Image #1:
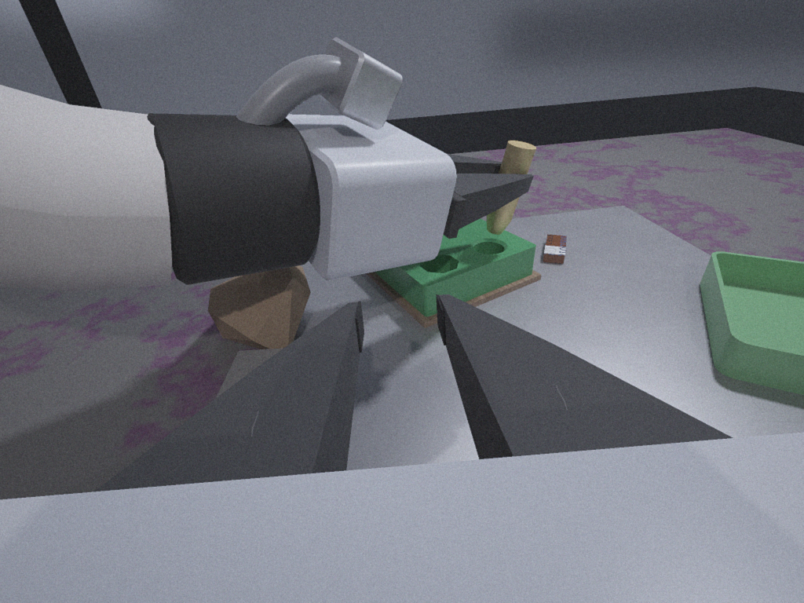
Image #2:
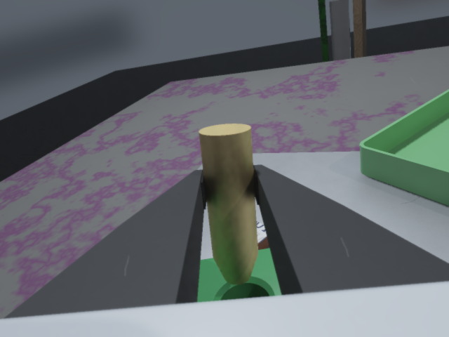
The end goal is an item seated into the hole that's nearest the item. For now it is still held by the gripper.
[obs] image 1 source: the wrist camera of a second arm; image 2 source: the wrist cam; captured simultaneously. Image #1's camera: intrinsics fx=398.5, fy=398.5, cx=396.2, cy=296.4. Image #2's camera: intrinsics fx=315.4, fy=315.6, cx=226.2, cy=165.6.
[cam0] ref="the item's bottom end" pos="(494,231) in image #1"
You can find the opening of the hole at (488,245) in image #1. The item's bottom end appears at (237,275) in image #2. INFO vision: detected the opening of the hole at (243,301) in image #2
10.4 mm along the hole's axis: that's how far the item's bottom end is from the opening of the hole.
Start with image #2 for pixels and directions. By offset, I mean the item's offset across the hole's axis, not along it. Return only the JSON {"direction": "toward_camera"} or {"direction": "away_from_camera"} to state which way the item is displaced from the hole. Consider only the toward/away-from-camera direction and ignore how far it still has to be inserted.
{"direction": "away_from_camera"}
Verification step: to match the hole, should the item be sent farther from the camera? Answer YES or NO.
NO
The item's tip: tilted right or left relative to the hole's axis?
left
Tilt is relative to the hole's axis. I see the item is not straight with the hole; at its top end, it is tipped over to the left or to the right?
It is tipped to the right.
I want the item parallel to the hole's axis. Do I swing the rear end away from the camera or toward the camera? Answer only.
toward
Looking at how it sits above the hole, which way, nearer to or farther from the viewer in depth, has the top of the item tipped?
Away from the viewer
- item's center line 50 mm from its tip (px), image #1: (516,161)
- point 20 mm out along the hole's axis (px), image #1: (490,220)
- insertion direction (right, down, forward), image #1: [0.07, 0.83, 0.55]
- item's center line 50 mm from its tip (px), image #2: (227,157)
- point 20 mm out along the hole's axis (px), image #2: (233,266)
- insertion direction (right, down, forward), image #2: [0.22, 0.86, 0.47]
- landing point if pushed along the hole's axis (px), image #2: (242,293)
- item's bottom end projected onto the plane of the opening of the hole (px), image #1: (493,244)
